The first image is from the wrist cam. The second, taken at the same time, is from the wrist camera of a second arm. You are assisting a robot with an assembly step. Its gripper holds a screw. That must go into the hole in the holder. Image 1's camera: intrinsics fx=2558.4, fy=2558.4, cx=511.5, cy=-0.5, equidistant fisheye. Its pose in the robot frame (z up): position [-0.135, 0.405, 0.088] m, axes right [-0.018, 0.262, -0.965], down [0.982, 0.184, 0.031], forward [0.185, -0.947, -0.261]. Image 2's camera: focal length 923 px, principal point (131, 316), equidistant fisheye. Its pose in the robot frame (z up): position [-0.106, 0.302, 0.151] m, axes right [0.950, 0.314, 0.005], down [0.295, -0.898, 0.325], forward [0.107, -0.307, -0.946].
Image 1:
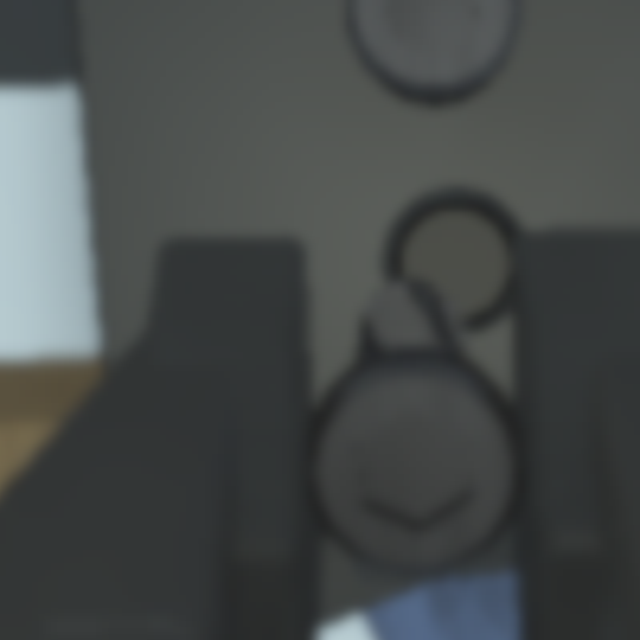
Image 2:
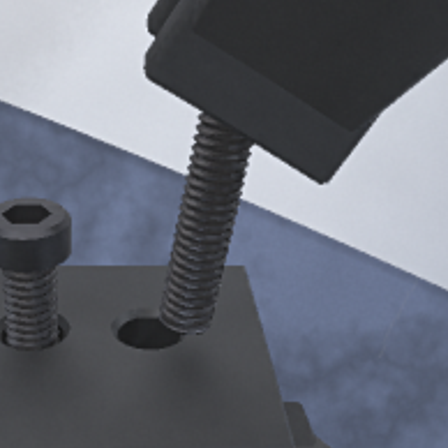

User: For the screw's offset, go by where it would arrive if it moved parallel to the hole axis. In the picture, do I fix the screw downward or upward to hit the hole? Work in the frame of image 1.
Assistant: Fix it upward in the picture.
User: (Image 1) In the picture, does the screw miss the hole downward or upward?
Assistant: It misses downward in the picture.
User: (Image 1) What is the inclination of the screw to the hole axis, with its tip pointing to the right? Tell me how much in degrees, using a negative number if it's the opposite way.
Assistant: -1
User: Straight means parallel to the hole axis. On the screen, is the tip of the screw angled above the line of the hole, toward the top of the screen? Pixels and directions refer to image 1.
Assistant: Yes
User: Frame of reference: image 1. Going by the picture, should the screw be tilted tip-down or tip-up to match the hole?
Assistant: tip-down
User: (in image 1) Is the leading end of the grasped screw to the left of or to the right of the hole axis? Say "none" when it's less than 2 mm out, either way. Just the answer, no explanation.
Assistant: left
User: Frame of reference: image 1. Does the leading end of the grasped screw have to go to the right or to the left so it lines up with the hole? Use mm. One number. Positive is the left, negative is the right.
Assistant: -2.5
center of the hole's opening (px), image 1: (456, 261)
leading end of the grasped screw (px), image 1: (411, 329)
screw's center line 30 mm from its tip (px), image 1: (414, 436)
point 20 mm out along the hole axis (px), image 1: (457, 258)
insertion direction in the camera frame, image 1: [-0.02, 0.11, 0.99]
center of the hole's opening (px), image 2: (149, 328)
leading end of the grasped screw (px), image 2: (184, 321)
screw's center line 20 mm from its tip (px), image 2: (221, 150)
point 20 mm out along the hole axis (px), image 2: (153, 163)
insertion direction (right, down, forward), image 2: [-0.01, 0.84, 0.54]
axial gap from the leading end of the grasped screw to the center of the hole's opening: 2.7 mm
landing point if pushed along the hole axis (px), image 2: (182, 342)
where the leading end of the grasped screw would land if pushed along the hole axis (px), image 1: (411, 328)
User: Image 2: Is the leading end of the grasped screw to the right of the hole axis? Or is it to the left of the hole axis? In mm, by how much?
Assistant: right, 3.8 mm
